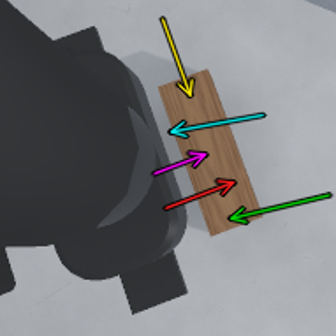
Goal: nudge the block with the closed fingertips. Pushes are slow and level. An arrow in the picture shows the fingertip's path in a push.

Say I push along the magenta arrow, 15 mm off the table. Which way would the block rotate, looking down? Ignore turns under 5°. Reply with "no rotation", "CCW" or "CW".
no rotation
